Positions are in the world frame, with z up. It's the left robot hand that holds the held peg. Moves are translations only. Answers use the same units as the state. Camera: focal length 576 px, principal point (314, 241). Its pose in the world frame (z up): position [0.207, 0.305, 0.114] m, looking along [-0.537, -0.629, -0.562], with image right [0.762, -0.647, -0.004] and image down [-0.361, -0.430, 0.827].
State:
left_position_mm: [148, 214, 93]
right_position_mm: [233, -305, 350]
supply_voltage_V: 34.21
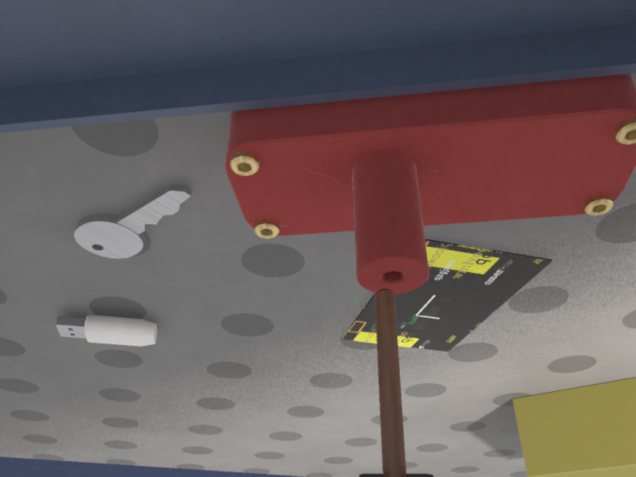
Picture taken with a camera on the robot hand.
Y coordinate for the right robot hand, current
-305
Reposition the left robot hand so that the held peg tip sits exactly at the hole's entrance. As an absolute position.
[150, 214, 90]
